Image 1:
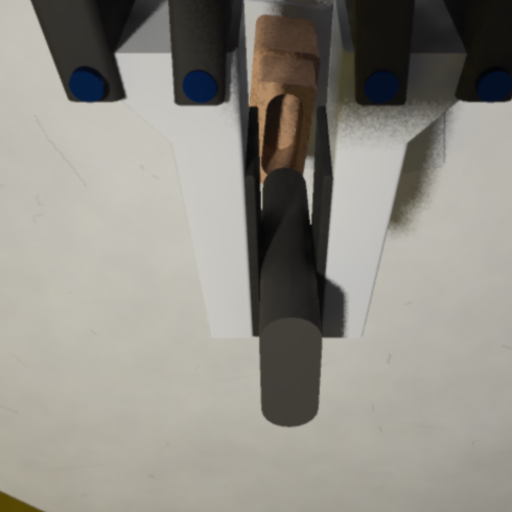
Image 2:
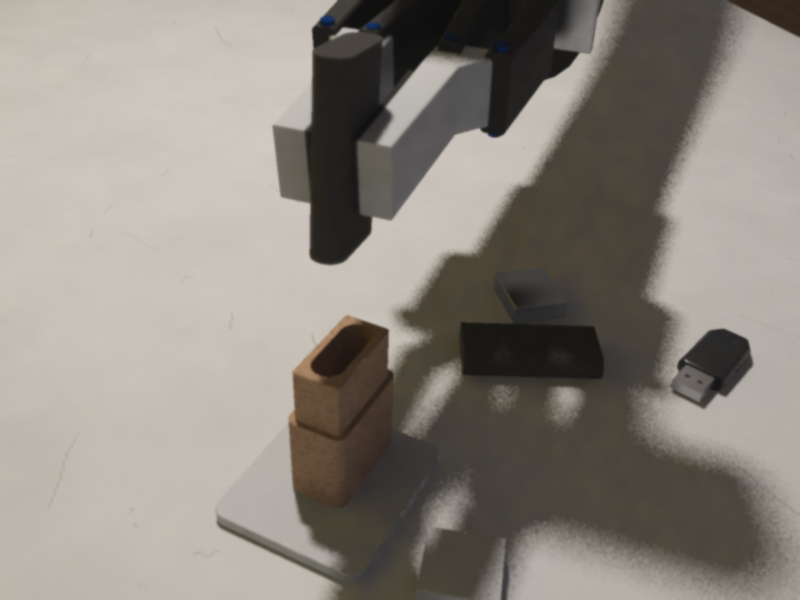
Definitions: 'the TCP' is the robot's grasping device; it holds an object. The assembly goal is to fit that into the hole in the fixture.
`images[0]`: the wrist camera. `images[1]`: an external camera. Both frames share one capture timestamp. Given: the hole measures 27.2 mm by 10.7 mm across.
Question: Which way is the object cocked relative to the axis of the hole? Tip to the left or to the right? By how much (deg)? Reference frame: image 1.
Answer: 0°
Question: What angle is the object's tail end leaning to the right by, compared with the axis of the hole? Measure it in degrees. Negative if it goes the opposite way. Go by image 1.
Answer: 0
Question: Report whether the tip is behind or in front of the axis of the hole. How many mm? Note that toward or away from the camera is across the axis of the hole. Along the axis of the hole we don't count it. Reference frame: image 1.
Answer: 0.8 mm behind
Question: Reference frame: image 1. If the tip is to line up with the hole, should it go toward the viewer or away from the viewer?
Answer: Toward
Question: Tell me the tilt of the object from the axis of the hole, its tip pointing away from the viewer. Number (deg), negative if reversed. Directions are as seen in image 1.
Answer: 5
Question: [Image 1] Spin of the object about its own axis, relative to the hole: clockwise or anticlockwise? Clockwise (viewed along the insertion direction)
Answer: Anticlockwise
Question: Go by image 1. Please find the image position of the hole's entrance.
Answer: [281, 138]
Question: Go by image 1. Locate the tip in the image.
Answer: [284, 217]
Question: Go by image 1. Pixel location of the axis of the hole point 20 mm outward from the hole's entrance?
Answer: [282, 174]
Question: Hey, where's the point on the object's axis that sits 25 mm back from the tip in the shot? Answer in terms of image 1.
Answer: [286, 278]
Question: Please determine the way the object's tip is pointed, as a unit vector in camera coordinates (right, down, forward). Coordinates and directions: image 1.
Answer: [-0.01, -0.61, 0.79]
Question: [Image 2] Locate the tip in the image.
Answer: [341, 242]
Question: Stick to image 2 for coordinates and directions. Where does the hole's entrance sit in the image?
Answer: [342, 349]
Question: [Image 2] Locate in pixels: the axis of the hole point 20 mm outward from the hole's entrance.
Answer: [341, 295]
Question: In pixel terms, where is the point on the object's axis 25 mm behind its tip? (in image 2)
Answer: [344, 157]
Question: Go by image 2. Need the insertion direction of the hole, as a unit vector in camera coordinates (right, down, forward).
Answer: [-0.03, 0.81, 0.59]
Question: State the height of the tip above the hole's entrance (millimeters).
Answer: 38.5
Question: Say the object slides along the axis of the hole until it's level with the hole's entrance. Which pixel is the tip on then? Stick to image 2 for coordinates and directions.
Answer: [342, 351]
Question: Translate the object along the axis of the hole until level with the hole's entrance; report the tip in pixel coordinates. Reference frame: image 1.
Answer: [282, 140]
